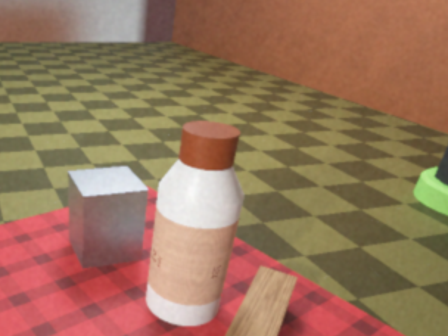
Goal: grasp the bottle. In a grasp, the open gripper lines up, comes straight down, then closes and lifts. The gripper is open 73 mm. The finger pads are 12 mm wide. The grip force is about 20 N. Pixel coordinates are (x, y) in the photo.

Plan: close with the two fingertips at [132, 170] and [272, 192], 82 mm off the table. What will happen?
It's held firmly, and lifts cleanly.
